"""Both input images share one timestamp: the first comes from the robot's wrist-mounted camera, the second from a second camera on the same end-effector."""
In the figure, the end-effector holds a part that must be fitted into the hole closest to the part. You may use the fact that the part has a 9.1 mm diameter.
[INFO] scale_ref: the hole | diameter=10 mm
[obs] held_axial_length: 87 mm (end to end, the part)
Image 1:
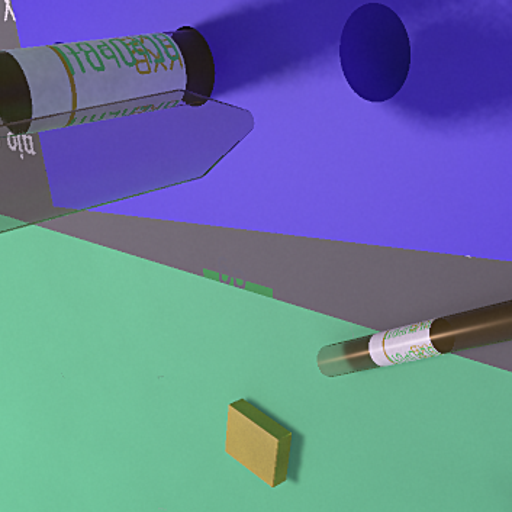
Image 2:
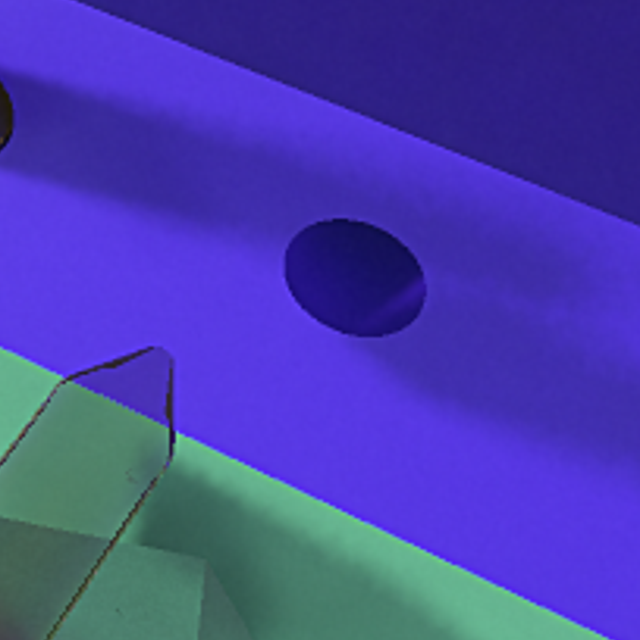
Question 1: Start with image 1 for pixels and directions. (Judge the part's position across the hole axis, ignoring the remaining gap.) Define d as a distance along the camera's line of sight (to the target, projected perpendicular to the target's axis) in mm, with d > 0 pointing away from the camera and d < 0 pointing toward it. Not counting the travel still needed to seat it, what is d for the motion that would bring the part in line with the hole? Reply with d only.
-10
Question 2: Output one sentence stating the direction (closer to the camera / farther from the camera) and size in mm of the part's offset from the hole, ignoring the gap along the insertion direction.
The part is 10 mm farther from the camera.
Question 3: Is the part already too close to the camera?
No
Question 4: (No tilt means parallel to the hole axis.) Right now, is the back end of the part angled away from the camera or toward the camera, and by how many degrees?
Away from the camera, 2 degrees
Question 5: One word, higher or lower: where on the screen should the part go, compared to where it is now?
higher
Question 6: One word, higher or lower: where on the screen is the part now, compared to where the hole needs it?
lower
